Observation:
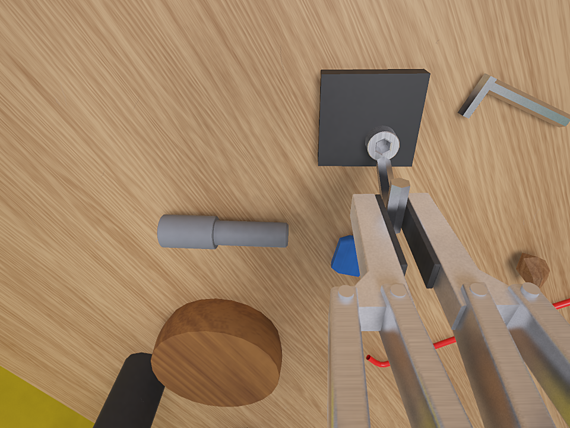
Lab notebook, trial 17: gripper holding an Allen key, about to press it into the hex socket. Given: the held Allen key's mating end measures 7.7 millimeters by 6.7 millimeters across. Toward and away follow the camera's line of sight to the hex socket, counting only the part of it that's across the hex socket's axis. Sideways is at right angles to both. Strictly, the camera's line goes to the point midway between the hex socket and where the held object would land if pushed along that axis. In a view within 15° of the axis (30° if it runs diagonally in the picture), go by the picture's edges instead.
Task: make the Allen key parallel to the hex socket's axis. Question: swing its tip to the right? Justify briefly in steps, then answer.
Tip at (383, 162)
50 mm back along its center line: (392, 218)
If it were straight, that would be at (405, 215)
The difference has a component of 13.6 px to the left
At about 2.56 px/mm, that's 13.6 / 2.56 = 5.3 mm
Its rear end leans asin(5.3 / 50) = 6° that way, so its tip points to the right
=> no

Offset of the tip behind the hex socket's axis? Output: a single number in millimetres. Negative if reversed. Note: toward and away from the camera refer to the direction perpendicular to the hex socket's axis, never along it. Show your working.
Tip at (383, 162), hex socket at (383, 146)
Gap along the axis ≈ 7.0 mm
Pushed straight in, it lands at (380, 157)
Its miss has a component of 8.2 px away from the viewer
Scale that way ≈ 1.68 px/mm
Offset = 8.2 / 1.68 = 4.9 mm
=> 4.9

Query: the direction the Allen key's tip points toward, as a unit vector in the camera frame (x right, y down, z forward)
[0.15, -0.58, 0.80]

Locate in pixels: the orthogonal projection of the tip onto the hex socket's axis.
(386, 152)
